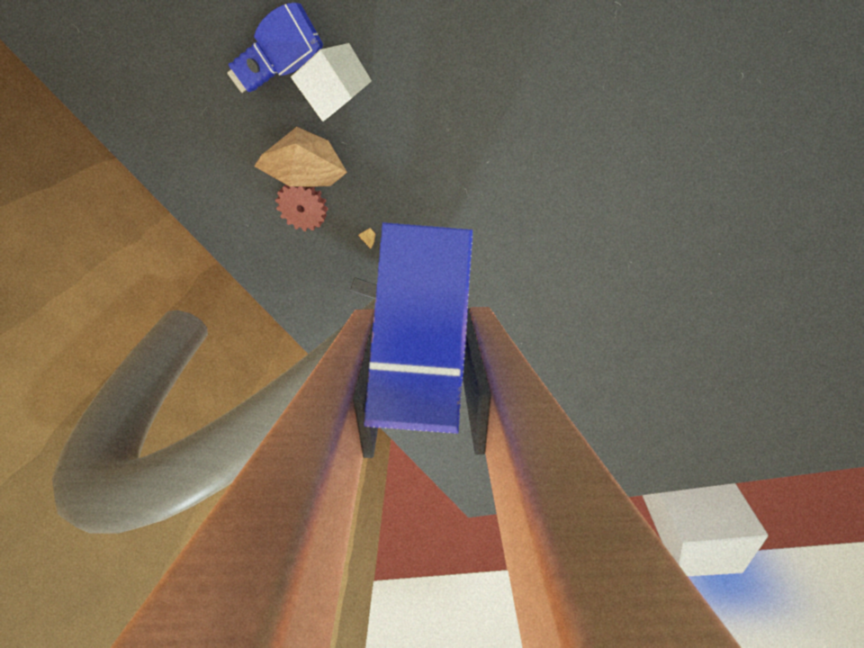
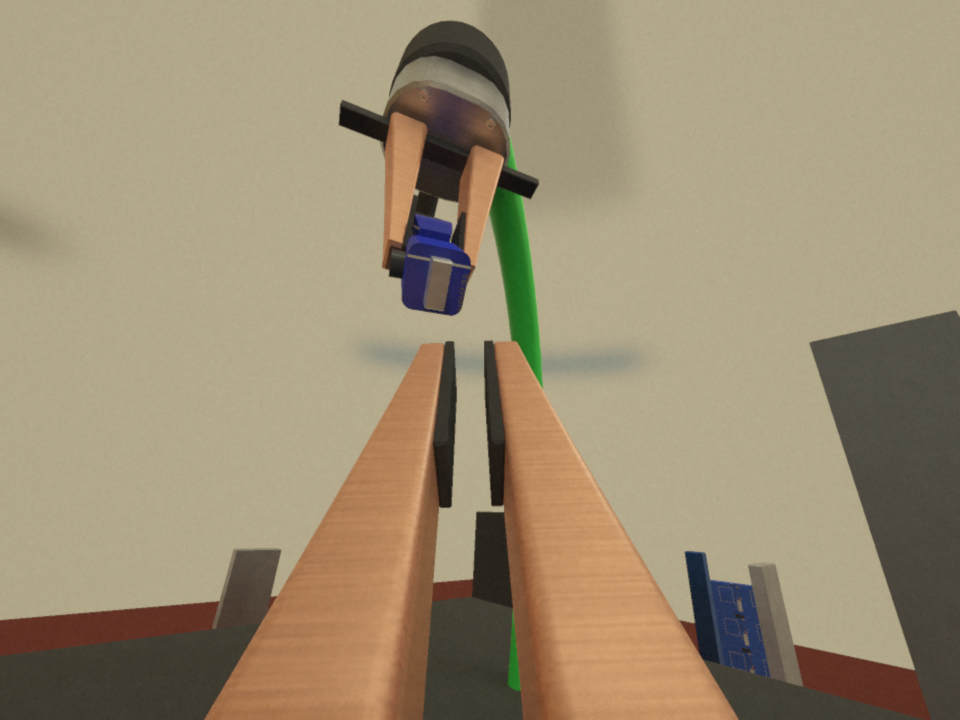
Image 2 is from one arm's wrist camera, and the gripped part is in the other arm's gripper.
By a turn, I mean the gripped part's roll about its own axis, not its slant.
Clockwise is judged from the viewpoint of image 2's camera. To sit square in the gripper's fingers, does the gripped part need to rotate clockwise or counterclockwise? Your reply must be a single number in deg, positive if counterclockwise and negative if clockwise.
-6
